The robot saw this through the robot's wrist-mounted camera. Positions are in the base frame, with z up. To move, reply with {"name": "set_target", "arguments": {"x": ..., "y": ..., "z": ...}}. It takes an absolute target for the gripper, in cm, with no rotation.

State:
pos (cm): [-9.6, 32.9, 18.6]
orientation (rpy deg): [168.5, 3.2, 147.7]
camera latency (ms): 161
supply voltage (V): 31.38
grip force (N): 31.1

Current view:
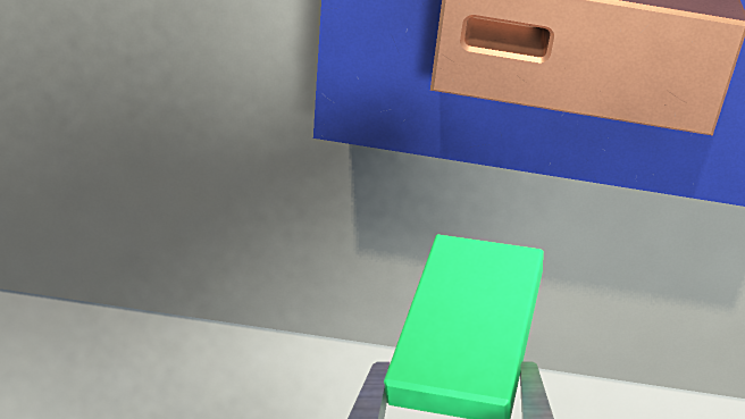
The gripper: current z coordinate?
18.6 cm
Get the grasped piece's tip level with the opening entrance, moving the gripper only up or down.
{"name": "set_target", "arguments": {"x": -9.6, "y": 32.9, "z": 9.7}}
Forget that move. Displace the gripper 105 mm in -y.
{"name": "set_target", "arguments": {"x": -9.6, "y": 22.4, "z": 18.6}}
